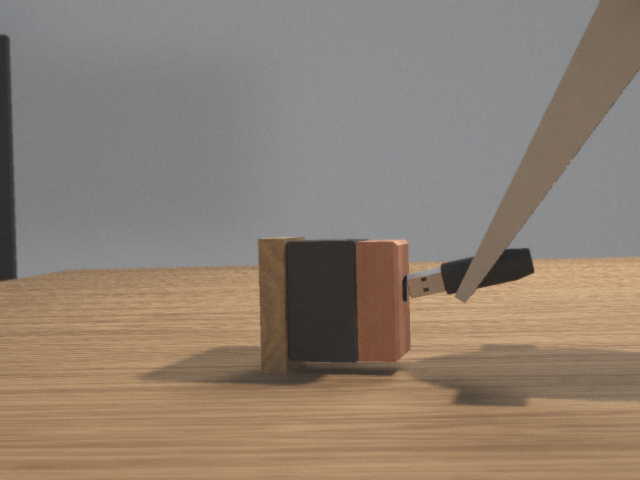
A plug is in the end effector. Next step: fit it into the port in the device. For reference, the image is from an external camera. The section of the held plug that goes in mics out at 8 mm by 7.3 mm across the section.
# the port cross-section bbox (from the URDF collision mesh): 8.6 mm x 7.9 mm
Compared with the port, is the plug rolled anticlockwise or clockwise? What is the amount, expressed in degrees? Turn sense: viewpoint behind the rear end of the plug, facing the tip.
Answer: 3 degrees anticlockwise
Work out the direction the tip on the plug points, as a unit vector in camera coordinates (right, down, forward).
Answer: [-0.96, 0.22, 0.19]
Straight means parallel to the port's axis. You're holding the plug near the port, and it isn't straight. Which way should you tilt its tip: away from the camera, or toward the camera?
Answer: away
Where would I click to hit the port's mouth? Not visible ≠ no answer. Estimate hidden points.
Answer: (404, 289)
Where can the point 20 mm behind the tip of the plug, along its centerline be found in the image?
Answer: (467, 274)
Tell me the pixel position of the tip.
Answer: (408, 286)
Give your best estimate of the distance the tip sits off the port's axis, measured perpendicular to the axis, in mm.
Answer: 1.7
